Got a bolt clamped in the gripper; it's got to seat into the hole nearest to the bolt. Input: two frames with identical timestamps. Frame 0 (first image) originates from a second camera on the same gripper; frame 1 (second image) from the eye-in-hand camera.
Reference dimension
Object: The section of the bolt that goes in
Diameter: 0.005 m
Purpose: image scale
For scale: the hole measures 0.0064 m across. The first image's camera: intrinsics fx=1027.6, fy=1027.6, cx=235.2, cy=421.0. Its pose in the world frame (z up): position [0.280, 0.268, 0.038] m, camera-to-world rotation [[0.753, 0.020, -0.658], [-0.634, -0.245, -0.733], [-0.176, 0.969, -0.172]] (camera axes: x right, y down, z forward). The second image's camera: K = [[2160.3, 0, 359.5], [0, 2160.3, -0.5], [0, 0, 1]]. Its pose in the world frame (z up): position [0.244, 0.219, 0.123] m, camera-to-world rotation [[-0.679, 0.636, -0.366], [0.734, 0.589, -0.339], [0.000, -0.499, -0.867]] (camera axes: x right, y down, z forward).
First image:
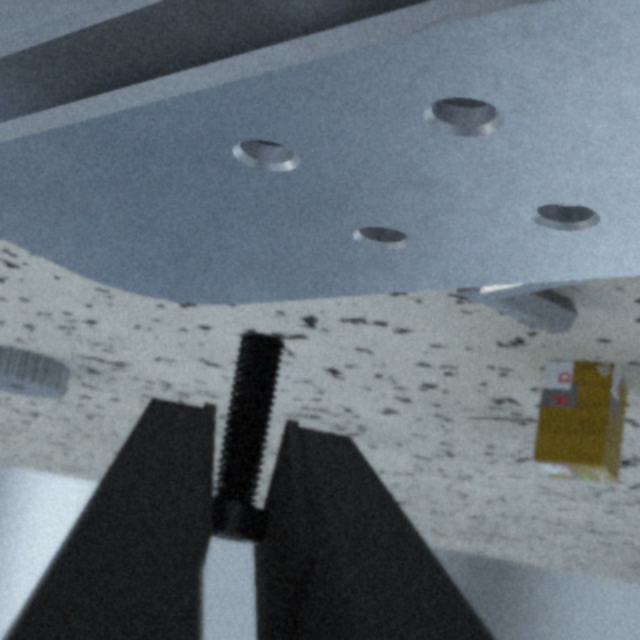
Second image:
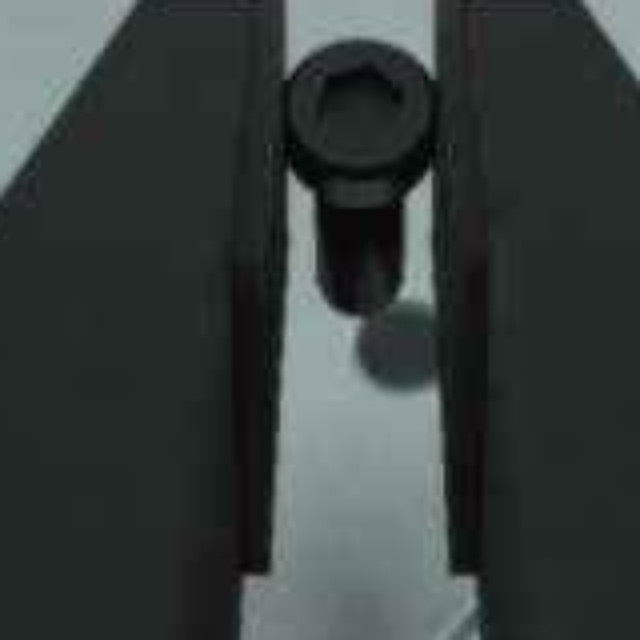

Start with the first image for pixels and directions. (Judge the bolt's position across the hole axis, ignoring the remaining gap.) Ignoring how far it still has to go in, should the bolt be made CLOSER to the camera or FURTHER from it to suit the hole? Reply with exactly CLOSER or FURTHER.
FURTHER
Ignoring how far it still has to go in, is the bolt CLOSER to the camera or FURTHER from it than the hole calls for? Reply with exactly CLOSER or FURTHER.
CLOSER
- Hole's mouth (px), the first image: [266, 156]
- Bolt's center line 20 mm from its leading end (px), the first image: [230, 522]
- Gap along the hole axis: 22.8 mm
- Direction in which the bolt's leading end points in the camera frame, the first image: [0.18, -0.97, 0.17]
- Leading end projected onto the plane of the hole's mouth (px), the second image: [360, 414]
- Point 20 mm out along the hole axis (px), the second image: [408, 215]
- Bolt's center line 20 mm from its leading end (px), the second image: [360, 119]
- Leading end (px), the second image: [360, 279]
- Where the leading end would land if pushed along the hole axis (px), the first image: [298, 142]
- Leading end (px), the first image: [263, 338]
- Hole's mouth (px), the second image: [402, 339]
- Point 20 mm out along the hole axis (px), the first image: [236, 320]
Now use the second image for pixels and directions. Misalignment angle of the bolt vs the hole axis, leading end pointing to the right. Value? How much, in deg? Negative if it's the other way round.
0
